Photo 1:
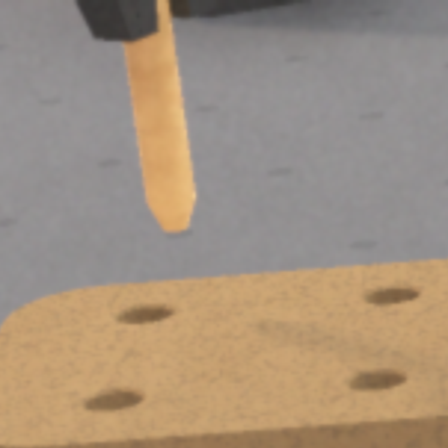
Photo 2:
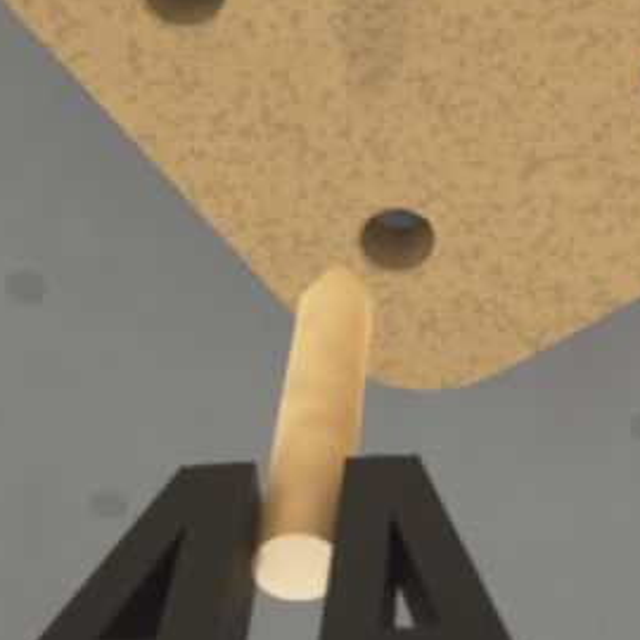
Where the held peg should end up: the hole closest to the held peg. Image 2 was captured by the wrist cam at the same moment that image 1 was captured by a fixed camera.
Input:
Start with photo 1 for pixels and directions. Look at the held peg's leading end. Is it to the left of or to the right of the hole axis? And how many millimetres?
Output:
Right, 5.1 mm

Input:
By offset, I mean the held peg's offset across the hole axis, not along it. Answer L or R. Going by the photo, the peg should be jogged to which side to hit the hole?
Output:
L

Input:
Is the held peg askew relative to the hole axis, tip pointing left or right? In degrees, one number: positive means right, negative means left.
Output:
0

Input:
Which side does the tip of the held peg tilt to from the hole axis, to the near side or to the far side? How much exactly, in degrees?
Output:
0°

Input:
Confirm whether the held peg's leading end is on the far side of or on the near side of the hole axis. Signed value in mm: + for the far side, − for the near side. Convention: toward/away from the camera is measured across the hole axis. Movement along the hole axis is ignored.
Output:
+0.7
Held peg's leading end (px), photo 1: (175, 227)
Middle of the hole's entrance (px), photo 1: (144, 313)
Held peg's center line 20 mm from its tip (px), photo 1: (151, 63)
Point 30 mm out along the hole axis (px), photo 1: (108, 69)
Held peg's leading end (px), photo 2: (340, 281)
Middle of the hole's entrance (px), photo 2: (397, 242)
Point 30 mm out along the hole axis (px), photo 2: (373, 491)
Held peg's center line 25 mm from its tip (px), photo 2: (306, 510)
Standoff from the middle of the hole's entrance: 9.9 mm
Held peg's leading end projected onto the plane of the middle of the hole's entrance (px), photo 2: (350, 212)
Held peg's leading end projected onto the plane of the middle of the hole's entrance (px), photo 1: (186, 306)
